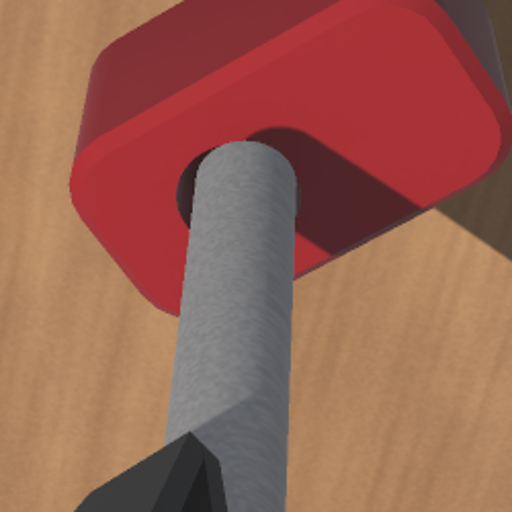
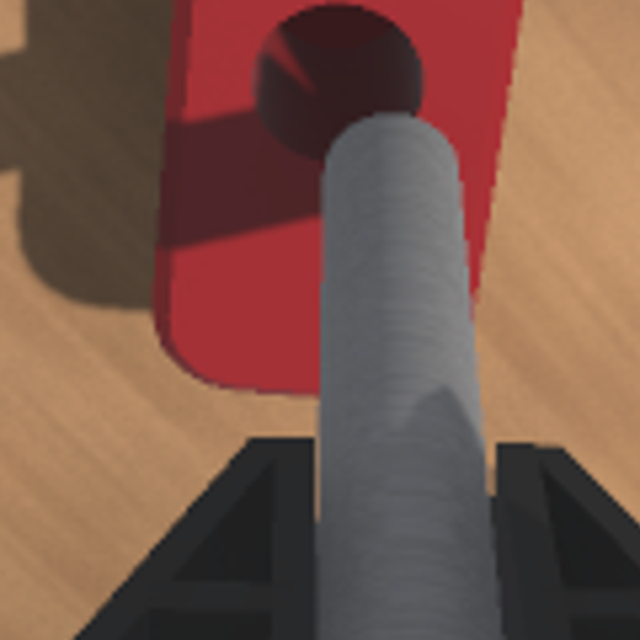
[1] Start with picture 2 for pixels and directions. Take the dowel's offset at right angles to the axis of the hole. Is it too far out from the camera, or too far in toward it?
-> Too far out from the camera, 4.7 mm.

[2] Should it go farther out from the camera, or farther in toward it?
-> Farther in toward the camera, 4.7 mm.

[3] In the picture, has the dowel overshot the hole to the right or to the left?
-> It has overshot to the right.

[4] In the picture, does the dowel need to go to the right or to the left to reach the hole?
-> It needs to go to the left.

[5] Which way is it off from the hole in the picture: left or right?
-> Right

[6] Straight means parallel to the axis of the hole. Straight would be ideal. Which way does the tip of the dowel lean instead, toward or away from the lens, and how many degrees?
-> Away from the lens, 2°

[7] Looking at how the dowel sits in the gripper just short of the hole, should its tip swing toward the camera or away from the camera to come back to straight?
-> Its tip should swing 2° toward the camera.

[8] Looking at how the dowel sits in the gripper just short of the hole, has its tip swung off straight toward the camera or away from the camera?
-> Its tip has swung 2° away from the camera.
